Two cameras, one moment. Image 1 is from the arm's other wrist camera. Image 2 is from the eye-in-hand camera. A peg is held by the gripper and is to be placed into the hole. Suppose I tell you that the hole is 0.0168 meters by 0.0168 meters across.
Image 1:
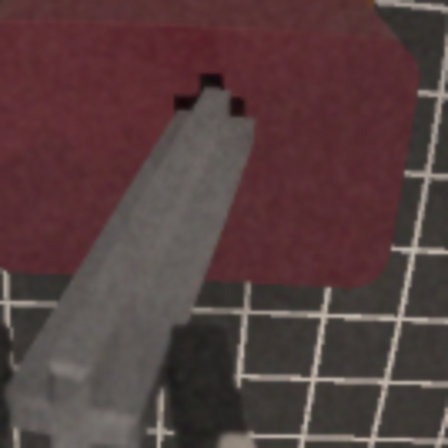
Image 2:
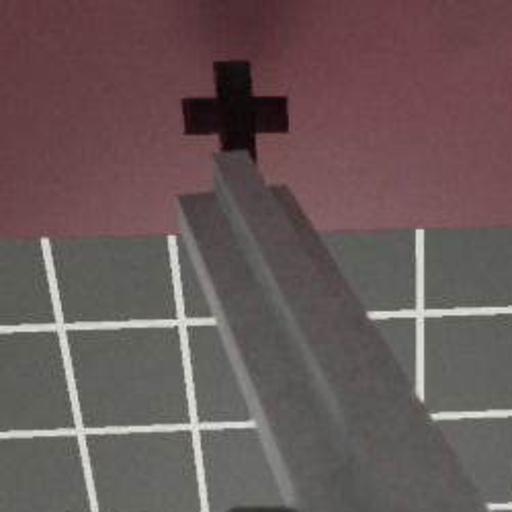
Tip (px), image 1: (216, 124)
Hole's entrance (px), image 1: (209, 107)
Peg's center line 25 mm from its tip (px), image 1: (194, 169)
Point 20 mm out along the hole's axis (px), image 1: (213, 138)
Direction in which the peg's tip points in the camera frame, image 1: [0.28, -0.55, 0.78]
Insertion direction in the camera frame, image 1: [0.08, -0.58, 0.81]
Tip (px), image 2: (232, 204)
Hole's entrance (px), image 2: (235, 115)
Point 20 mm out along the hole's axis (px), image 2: (230, 155)
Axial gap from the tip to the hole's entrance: 25.6 mm
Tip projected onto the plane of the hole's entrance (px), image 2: (238, 149)
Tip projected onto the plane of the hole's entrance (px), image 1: (211, 85)
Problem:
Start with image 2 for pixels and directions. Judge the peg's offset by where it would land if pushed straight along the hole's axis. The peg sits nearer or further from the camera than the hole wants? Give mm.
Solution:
Further, 5.3 mm.
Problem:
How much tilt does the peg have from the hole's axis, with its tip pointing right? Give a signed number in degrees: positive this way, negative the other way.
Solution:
-11.7
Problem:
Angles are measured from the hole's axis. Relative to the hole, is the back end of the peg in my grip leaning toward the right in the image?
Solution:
Yes
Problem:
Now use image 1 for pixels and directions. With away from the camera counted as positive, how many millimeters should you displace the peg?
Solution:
5.4 mm
